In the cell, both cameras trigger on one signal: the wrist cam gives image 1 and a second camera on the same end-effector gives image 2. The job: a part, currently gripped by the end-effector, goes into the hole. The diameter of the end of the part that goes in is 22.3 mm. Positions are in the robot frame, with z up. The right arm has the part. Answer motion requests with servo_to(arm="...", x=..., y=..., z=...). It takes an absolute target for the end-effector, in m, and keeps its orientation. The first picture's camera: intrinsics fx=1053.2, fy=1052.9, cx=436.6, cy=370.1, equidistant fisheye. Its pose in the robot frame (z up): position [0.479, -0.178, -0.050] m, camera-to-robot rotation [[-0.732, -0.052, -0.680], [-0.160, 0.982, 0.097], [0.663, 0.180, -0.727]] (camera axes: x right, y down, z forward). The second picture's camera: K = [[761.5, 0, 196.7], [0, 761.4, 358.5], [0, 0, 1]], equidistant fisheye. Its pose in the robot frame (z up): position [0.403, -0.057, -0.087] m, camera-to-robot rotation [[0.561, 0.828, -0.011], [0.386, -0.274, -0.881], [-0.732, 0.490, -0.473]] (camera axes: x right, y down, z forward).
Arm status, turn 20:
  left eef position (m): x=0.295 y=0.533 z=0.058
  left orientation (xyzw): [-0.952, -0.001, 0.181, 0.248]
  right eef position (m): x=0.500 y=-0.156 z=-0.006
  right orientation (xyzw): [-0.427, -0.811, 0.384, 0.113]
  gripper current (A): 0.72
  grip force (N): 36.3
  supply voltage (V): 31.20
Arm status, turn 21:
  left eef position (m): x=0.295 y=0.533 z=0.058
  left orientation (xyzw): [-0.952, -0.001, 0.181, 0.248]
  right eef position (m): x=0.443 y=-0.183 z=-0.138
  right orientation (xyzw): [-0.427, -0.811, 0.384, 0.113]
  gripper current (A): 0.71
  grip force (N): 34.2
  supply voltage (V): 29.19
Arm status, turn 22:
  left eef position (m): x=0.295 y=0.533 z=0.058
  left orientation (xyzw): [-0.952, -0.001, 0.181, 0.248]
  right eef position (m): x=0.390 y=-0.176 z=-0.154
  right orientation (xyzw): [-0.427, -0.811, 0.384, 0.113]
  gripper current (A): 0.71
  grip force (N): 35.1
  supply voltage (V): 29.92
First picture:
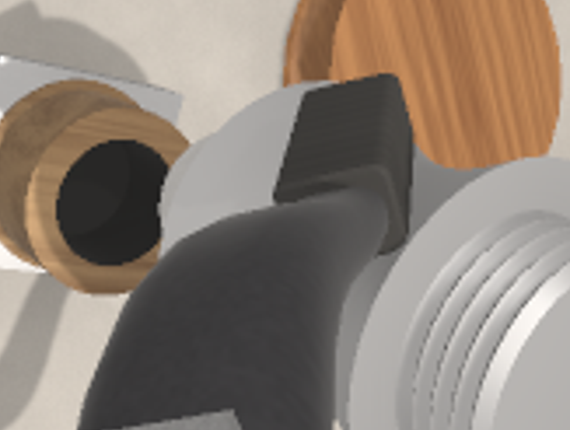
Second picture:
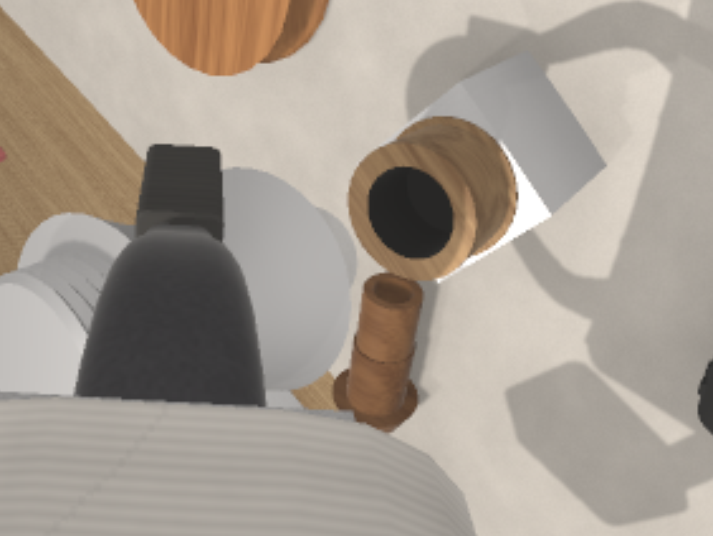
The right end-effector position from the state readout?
x=0.390 y=-0.176 z=-0.154
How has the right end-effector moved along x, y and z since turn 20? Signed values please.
x=-0.110 y=-0.020 z=-0.148
